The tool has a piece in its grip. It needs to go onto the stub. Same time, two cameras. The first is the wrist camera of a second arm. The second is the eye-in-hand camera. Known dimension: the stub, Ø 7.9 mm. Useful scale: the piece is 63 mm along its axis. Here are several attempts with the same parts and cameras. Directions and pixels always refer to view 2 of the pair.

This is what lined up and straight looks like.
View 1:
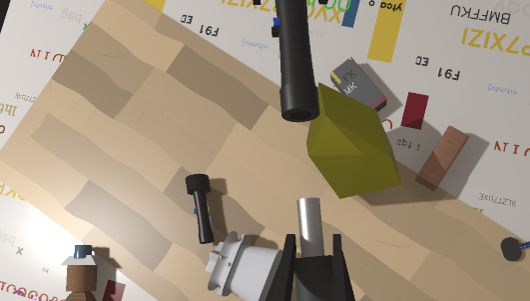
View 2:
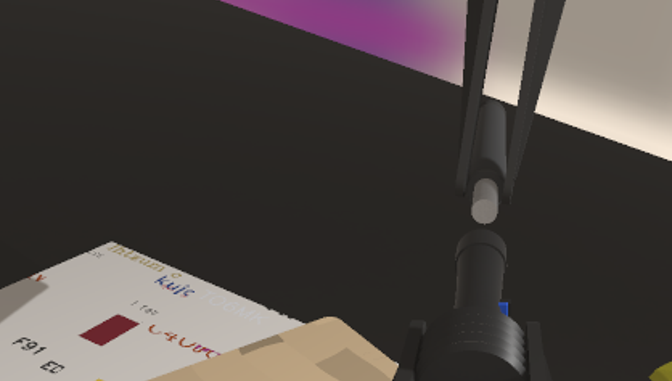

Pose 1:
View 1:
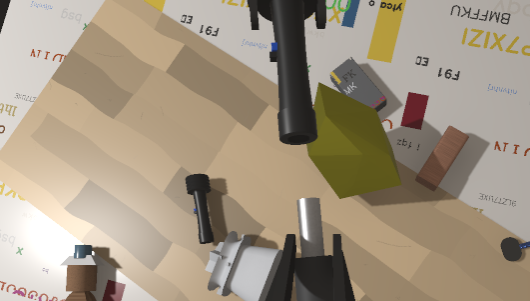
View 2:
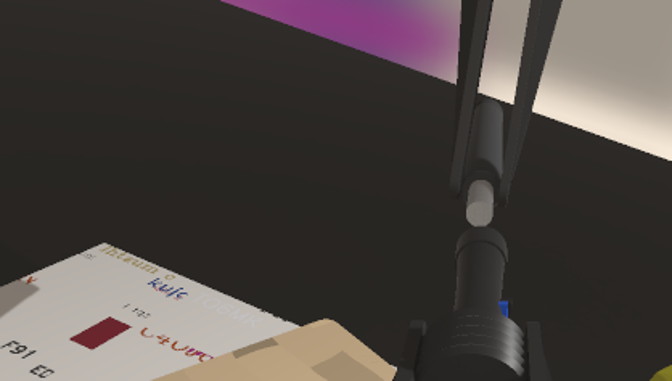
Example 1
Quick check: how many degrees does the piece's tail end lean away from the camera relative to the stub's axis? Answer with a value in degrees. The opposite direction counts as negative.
1
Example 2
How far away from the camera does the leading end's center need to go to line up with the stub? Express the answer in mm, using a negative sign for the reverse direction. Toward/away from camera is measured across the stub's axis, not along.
-1
